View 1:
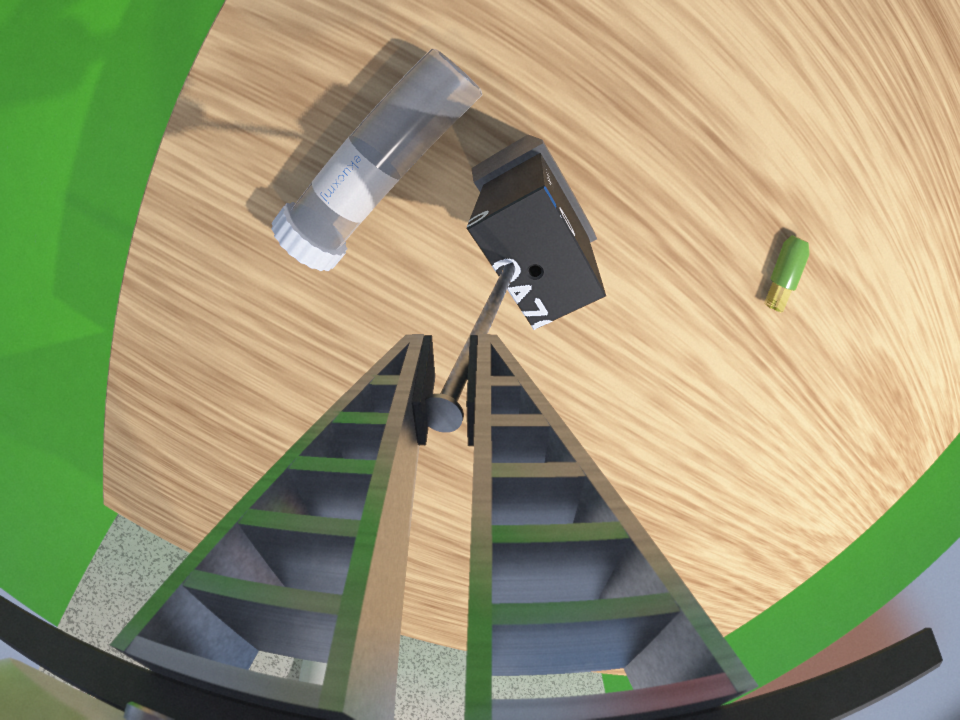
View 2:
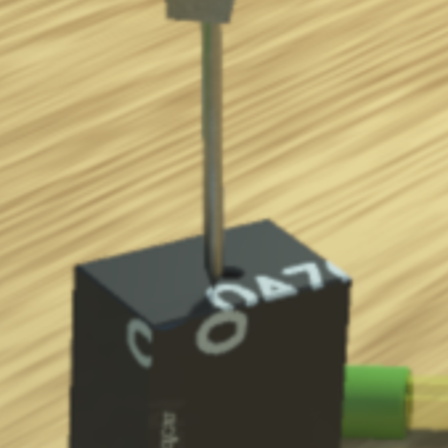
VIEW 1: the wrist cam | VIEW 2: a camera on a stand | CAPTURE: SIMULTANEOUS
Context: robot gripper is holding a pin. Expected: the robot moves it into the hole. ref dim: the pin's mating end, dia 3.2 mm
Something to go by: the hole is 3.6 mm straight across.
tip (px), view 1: (512,263)
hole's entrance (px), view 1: (535,272)
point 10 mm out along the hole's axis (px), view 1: (535,288)
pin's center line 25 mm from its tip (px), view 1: (494,300)
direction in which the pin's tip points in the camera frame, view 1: [0.23, -0.53, 0.82]
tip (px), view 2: (214,289)
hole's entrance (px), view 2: (229,272)
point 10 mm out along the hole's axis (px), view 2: (232,216)
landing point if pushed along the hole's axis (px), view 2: (214,290)
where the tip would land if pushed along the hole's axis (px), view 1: (512,262)
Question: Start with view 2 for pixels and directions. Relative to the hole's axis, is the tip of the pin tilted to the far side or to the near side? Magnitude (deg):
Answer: 7 degrees to the far side
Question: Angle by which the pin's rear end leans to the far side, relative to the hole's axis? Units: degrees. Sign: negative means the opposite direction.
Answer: -7
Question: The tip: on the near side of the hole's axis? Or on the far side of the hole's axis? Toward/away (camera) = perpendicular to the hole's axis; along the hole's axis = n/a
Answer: near side
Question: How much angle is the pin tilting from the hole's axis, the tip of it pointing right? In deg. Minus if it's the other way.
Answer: 3
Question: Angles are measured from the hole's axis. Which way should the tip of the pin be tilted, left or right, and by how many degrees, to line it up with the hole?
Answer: Left, 3 degrees
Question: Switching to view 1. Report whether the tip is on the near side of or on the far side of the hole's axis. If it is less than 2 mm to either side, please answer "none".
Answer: near side
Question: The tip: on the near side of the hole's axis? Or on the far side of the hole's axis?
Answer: near side
